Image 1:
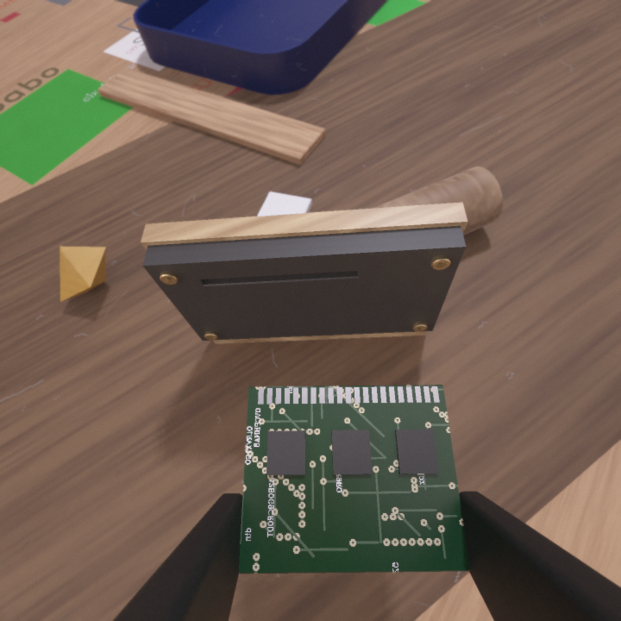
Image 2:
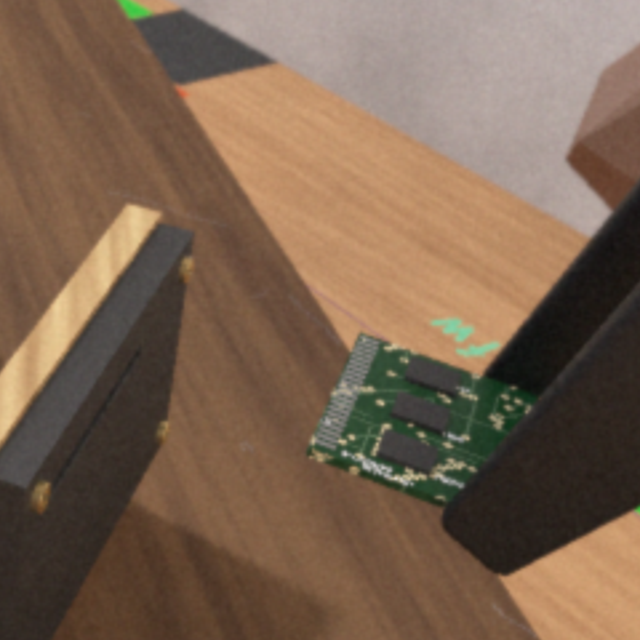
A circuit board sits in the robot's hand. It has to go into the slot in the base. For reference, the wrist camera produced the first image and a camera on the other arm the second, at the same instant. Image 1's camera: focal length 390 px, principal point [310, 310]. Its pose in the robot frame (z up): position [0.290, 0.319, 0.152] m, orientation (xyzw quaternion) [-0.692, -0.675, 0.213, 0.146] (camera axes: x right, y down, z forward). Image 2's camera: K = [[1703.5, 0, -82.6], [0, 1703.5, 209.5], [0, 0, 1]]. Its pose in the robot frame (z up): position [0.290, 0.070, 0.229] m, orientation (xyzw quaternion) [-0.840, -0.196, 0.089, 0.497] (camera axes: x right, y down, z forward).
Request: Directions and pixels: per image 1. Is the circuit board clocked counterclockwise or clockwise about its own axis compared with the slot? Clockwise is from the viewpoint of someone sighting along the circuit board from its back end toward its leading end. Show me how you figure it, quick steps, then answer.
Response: Across its leading end, its midline runs from [250, 387] to [440, 385]
Matched to the slot, that would run from [252, 389] to [442, 383]
So it's rolled about 5° clockwise
Final answer: clockwise
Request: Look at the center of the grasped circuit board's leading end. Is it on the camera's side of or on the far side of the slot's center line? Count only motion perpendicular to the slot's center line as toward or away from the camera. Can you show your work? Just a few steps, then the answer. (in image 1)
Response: Image 1: leading end at [345, 386], slot at [278, 278]
Image 2: leading end at [334, 389], slot at [100, 413]
Let g be the gap along the axis, d the offset away from image 1's camera, and s the offset to the right in image 1
s ≈ 17.5 mm
In image 1 it looks 24.1 mm out along the axis: 0.83 g + 0.56 d - 0.05 s = 24.1
In image 2 it looks -15.3 mm across the axis (down is positive): 0.86 d - 0.51 s = -15.3
Solving: g = 35.1 mm, d = -7.4 mm
Final answer: camera's side
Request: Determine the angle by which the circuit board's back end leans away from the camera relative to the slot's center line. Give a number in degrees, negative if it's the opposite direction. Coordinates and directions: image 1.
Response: 6
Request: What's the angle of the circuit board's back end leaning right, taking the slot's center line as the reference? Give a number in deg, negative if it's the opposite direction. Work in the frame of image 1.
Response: 1
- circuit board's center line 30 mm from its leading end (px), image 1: [352, 533]
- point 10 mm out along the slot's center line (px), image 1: [277, 308]
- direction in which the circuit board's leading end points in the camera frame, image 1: [-0.01, -0.92, 0.40]
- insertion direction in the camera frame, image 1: [0.00, -0.87, 0.49]
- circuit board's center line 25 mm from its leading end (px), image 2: [479, 443]
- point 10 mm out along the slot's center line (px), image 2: [156, 430]
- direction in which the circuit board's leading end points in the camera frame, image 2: [-0.90, -0.33, 0.29]
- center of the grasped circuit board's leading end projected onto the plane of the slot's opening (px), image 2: [138, 334]
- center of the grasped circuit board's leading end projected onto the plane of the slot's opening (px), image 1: [340, 264]
